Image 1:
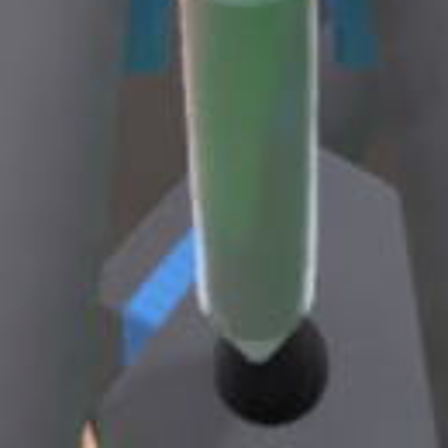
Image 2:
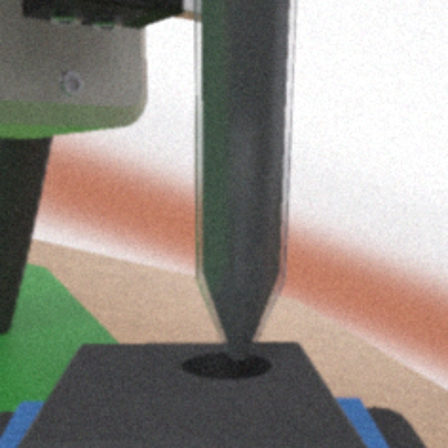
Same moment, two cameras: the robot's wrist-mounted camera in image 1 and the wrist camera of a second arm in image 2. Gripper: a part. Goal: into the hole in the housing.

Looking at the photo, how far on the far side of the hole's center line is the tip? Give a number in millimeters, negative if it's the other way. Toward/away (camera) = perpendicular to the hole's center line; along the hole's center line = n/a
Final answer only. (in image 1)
1

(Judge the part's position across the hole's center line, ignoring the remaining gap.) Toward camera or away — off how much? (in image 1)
1 mm away from the camera.

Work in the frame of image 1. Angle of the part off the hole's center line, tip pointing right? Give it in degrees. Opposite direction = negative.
0
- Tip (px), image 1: (257, 346)
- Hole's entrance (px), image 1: (270, 362)
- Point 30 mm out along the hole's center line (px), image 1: (266, 129)
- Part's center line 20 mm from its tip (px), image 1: (253, 198)
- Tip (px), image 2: (239, 357)
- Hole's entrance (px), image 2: (226, 365)
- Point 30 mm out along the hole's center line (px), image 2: (229, 80)
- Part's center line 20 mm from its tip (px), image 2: (242, 175)
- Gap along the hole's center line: 1 mm
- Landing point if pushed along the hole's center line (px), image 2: (239, 365)
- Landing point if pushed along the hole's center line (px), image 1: (257, 353)

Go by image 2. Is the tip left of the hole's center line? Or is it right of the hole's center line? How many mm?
Right, 1 mm

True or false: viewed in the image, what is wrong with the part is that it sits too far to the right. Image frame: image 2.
True
